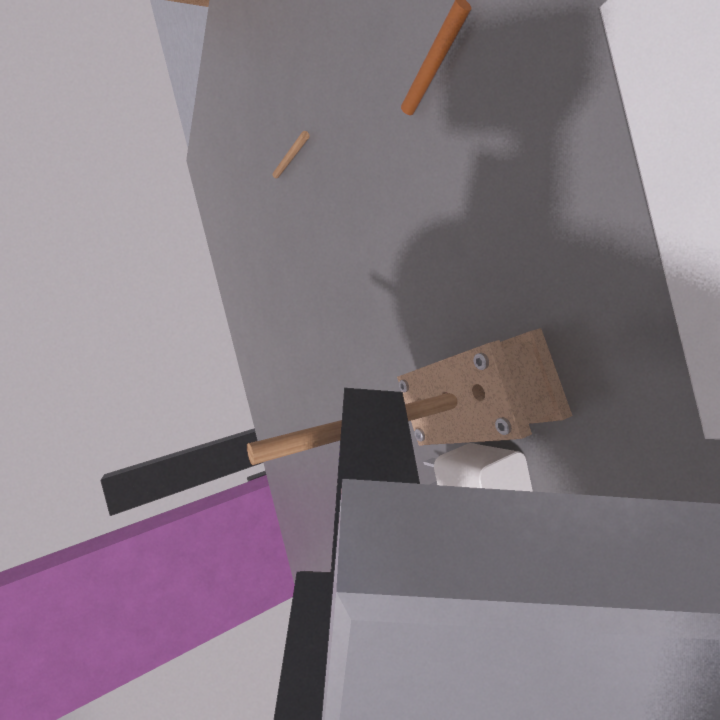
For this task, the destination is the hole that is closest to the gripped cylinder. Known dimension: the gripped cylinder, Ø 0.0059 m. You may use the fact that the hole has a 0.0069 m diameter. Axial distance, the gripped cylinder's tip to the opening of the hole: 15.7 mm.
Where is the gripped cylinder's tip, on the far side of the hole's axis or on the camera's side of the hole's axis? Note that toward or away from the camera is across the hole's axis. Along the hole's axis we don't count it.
camera's side
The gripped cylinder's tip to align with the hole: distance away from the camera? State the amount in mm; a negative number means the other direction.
5.6
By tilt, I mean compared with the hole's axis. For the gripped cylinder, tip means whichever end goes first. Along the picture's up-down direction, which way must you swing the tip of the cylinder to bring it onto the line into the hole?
Upward
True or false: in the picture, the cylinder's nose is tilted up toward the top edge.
False
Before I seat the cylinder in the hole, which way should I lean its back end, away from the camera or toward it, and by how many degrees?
Away from the camera, by 3 degrees.
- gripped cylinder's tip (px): (455, 399)
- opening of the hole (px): (477, 392)
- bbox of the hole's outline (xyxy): [471, 384, 484, 401]
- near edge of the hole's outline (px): (483, 390)
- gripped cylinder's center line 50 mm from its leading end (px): (331, 432)
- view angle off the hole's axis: 49 degrees
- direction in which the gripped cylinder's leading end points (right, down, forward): [0.86, -0.15, 0.49]
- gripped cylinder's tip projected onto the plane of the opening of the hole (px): (486, 388)
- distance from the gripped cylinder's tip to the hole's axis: 5.6 mm
